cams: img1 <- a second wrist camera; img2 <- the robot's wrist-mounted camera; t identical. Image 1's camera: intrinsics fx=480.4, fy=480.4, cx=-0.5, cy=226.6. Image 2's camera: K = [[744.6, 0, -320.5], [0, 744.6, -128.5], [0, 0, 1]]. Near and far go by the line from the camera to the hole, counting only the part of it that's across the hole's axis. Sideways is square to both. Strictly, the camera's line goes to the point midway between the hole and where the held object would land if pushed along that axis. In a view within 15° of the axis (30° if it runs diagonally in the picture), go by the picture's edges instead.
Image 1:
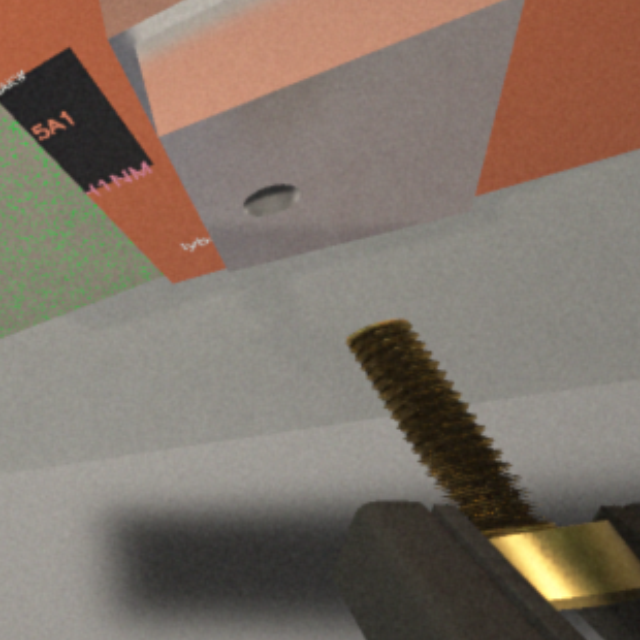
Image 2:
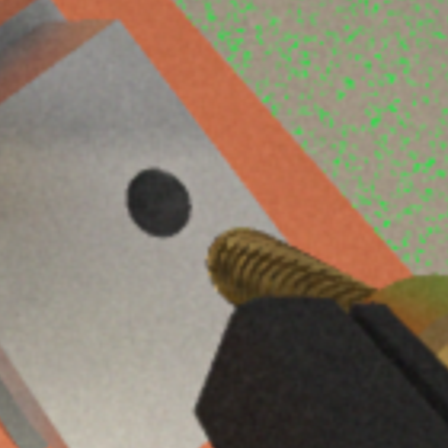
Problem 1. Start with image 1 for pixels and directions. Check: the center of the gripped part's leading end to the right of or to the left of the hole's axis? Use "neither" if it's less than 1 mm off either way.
Right

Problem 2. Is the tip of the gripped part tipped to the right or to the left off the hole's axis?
Left

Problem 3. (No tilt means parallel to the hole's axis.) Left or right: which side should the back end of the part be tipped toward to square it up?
Left

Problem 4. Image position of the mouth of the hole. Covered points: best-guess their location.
(271, 200)

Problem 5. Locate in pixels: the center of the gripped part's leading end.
(375, 331)

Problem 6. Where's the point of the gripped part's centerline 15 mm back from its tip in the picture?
(454, 450)

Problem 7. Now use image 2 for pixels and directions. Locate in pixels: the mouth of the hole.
(158, 202)

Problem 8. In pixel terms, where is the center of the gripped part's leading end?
(246, 267)

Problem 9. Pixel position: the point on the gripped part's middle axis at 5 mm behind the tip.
(280, 287)

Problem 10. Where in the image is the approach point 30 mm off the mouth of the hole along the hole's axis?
(366, 275)

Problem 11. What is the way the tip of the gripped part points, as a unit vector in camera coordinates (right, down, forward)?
[0.12, 0.15, 0.98]

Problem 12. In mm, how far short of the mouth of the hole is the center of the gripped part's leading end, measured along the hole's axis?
23.2 mm

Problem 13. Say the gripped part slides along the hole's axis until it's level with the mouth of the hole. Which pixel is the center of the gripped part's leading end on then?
(113, 213)

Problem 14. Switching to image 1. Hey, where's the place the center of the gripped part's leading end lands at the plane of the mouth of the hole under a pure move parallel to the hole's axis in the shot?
(312, 196)
